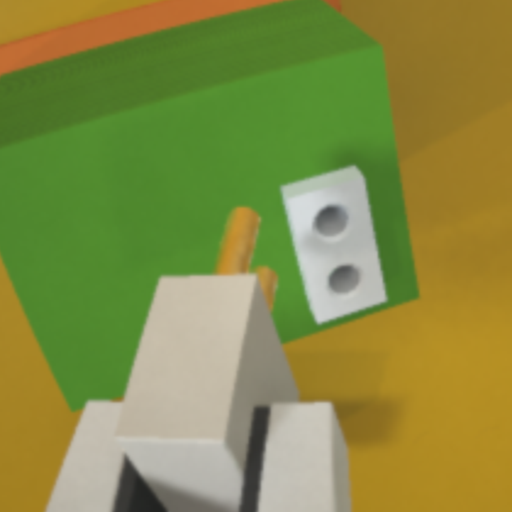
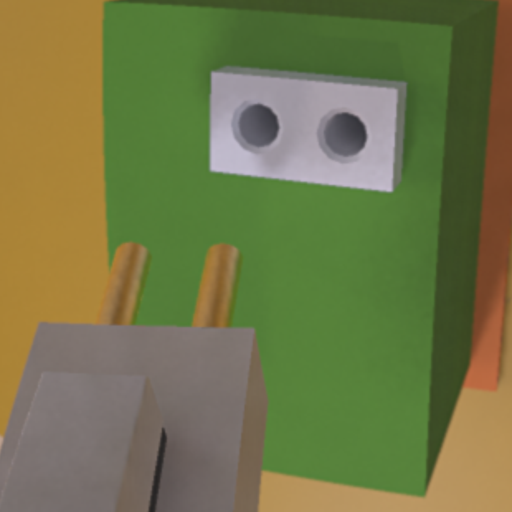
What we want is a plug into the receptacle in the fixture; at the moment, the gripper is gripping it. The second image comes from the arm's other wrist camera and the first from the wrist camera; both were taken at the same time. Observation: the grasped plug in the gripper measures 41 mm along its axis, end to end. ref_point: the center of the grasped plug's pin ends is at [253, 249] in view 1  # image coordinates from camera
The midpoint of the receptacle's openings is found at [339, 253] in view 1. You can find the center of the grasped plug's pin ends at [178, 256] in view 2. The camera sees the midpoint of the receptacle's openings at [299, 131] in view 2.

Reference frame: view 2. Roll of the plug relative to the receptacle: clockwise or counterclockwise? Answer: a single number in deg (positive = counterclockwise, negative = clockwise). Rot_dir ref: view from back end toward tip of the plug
0
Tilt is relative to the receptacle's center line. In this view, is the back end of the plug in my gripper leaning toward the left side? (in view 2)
No
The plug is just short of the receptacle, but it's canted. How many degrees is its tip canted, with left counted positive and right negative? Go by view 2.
+10°
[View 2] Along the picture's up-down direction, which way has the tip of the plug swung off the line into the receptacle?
Upward
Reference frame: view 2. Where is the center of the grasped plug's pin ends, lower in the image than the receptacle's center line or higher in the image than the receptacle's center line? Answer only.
lower
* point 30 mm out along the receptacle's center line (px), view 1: [399, 349]
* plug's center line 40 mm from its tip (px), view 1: [205, 488]
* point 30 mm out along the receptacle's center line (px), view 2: [204, 193]
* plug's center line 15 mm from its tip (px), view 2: [158, 348]
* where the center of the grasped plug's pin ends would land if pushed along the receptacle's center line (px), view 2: [214, 228]
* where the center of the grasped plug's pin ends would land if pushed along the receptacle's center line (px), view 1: [240, 216]
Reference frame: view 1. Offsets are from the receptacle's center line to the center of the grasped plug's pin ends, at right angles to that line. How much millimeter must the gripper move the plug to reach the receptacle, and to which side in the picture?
12.0 mm to the right
